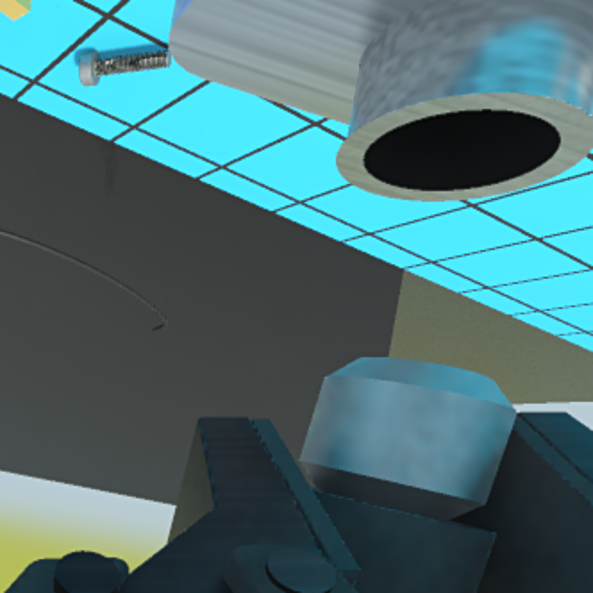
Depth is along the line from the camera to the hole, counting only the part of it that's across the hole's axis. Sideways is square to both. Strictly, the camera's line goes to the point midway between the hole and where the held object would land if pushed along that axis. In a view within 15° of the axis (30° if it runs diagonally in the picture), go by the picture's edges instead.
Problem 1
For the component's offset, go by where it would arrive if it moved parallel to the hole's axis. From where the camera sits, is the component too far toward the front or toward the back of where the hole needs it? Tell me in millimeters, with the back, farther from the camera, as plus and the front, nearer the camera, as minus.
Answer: -5.3 mm

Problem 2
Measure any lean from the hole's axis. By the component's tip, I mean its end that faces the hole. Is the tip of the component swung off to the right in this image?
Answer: Yes.

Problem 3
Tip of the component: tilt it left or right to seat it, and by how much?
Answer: Left by 7°

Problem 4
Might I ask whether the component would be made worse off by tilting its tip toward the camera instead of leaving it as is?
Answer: Yes

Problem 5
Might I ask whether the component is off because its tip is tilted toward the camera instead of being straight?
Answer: Yes

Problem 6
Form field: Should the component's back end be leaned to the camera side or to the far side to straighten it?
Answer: The back end should be leaned 6° to the camera side.
